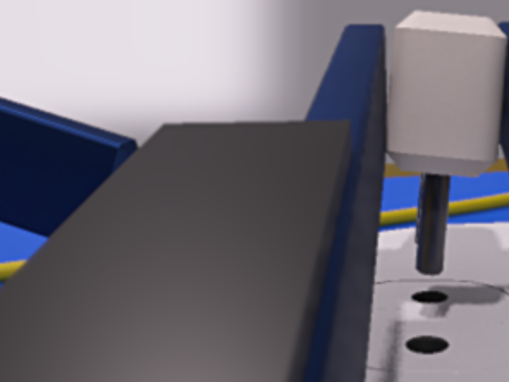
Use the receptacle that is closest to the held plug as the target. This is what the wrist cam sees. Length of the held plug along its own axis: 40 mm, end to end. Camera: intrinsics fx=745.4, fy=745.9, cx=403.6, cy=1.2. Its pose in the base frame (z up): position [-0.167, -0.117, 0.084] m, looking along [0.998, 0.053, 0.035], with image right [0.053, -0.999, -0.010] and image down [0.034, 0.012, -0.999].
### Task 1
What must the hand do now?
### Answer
Tilt the held plug's tail end 6° left and 4° closer to the camera, pivoting on its tip. Twist it 2° clockwise, as seen from its tail end. Shift the held plug 6.8 mm closer to the camera. Then push it straight in.

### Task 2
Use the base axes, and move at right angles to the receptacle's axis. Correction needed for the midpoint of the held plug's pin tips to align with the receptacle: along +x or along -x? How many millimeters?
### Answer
-x, 6.8 mm

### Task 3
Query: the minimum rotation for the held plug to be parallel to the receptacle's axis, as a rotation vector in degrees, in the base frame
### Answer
[-6, -4, 0]

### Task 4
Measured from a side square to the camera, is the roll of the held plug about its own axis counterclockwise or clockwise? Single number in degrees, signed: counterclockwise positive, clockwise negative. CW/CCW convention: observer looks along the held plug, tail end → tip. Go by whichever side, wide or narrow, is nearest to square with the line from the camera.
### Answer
2

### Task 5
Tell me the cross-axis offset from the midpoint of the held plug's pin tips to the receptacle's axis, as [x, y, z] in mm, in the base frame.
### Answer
[-6.8, -0.2, 0.0]

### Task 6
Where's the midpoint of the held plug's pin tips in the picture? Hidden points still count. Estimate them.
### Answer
(427, 258)

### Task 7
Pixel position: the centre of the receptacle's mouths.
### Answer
(428, 318)

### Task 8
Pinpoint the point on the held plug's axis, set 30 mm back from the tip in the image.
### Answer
(443, 77)

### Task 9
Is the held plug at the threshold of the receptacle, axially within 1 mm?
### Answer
No

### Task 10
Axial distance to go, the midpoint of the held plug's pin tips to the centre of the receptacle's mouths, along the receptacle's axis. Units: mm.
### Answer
7.3 mm

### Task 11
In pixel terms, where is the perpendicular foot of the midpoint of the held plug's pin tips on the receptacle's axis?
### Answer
(427, 271)

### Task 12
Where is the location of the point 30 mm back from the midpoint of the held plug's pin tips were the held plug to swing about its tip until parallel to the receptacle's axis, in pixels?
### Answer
(425, 77)

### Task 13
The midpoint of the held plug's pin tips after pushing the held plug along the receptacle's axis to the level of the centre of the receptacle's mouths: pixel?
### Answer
(427, 302)
